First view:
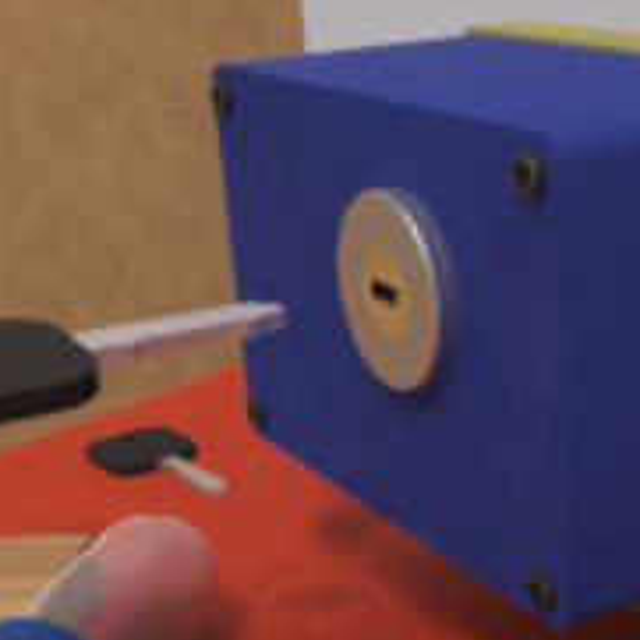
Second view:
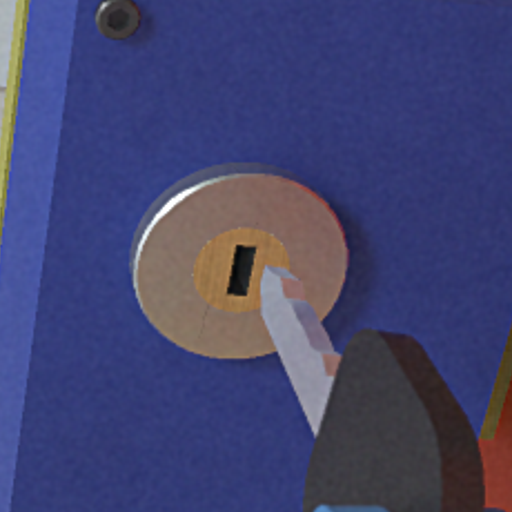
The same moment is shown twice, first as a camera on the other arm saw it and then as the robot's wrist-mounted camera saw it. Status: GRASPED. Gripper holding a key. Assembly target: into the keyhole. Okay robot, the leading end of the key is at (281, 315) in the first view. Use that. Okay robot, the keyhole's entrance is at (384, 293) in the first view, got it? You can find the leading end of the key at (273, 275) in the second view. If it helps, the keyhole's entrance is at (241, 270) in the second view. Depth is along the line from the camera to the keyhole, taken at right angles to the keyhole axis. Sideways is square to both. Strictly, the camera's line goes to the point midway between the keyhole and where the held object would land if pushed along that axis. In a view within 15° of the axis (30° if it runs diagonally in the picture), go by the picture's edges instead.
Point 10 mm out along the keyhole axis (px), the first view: (325, 305)
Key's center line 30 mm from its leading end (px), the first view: (68, 355)
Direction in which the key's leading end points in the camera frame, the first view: [0.82, -0.24, 0.51]
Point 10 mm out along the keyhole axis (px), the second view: (258, 309)
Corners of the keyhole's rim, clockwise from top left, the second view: (235, 244), (257, 246), (247, 296), (226, 294)
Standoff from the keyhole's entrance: 23 mm
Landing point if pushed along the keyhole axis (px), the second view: (230, 189)
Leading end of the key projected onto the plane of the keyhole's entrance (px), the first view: (426, 285)

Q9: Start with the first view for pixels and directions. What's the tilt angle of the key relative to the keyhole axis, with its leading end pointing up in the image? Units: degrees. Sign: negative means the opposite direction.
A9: -1.0

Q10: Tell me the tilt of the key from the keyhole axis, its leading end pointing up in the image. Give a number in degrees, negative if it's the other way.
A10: -1.0

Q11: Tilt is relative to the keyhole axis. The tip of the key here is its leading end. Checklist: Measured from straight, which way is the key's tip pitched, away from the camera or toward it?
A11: The tip is pitched 2.5° away from the camera.

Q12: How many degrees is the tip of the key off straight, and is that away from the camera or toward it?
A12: 2.5°, away from the camera

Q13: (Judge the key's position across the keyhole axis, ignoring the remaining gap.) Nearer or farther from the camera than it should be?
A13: nearer
